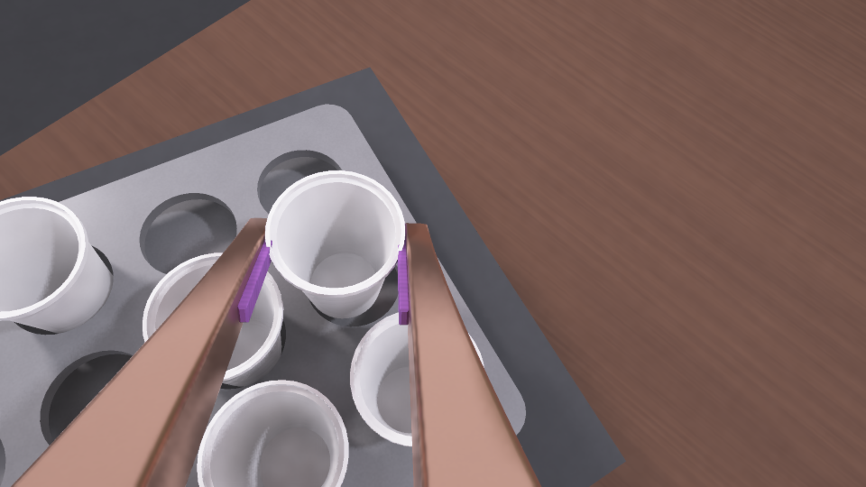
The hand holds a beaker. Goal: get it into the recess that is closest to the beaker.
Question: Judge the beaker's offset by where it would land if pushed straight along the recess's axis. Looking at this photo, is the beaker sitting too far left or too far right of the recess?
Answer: It's sitting too far left.
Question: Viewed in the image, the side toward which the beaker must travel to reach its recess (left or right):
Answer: Right
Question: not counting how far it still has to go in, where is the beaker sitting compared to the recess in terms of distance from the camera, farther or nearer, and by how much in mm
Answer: nearer, 0.7 mm
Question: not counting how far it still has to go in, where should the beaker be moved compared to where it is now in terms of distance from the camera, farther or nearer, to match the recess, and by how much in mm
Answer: farther, 0.7 mm
